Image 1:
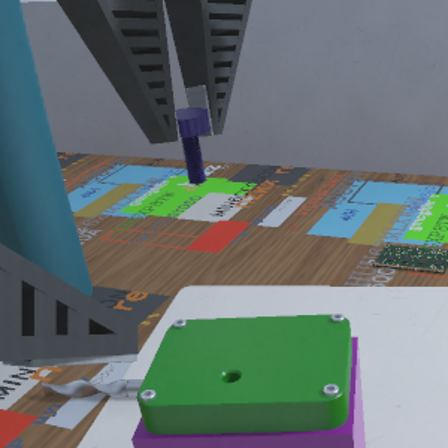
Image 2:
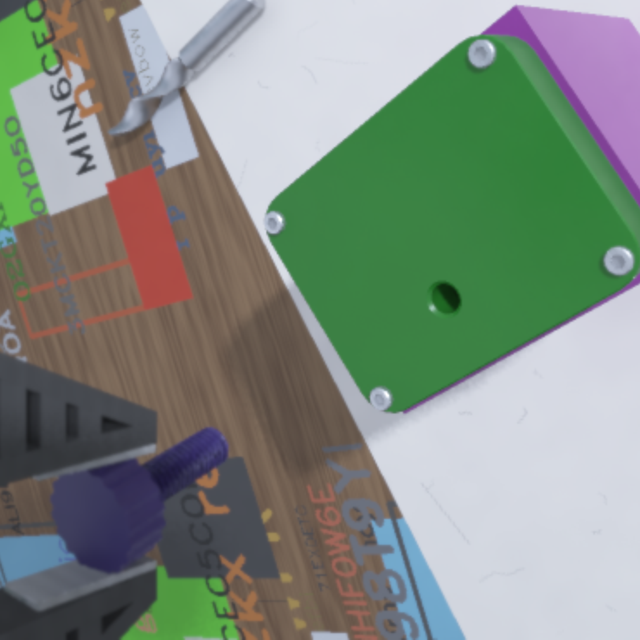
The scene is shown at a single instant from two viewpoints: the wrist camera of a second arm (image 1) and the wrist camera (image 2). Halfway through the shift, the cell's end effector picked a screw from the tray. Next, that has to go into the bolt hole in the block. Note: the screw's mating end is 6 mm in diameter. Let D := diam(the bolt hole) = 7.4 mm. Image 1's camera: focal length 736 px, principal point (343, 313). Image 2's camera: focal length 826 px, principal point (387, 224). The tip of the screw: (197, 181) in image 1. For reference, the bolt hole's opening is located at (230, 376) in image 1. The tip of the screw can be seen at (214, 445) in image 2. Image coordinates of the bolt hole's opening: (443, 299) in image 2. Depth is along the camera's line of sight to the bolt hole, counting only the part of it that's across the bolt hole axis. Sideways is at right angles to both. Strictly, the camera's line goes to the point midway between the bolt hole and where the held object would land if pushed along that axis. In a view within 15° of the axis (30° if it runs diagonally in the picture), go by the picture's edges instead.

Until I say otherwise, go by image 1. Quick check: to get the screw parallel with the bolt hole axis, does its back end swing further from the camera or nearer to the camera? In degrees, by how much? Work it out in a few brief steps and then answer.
If it were straight, the screw would be seen about 70° from end-on
It's seen about 70° from end-on
Its back end leans 70 - 70 = 0°
So: 0°
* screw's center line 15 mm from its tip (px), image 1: (189, 138)
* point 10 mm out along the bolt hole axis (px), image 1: (227, 355)
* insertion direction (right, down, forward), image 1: [0.07, 0.85, 0.51]
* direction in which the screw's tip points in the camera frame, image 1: [0.07, 0.85, 0.51]
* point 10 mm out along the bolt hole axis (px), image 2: (424, 311)
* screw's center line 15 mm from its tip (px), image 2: (139, 491)
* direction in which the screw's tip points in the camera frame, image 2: [0.49, -0.18, 0.85]
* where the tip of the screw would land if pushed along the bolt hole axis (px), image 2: (448, 300)
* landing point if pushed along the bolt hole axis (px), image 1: (233, 377)
